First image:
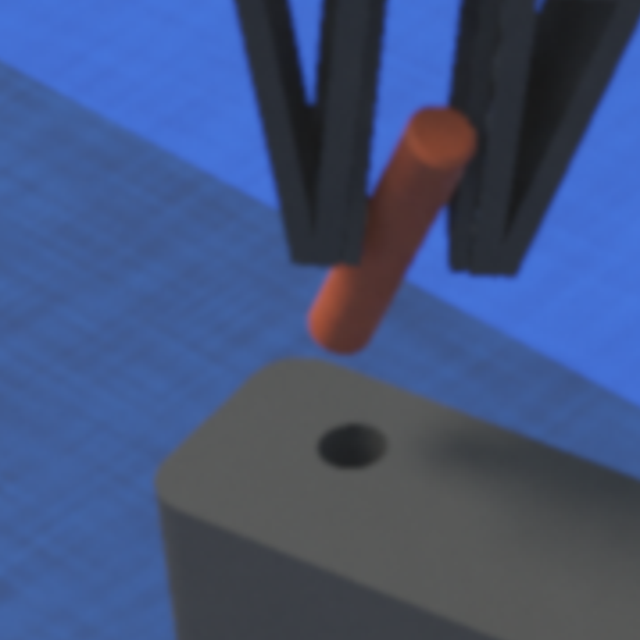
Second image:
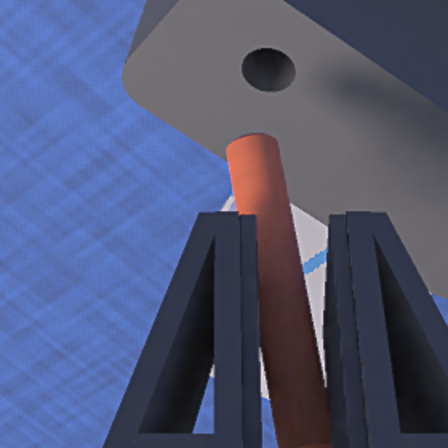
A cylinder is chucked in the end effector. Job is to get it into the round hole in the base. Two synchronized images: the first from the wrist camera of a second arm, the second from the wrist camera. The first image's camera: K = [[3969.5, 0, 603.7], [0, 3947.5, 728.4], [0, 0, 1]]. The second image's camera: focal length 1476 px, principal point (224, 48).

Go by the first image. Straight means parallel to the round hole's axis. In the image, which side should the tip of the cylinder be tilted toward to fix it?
Right
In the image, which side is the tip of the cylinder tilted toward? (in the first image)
Left
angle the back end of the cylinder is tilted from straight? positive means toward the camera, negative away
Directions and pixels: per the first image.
+25.5°
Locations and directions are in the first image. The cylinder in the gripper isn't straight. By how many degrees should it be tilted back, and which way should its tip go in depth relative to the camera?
25.5°, tip toward the camera
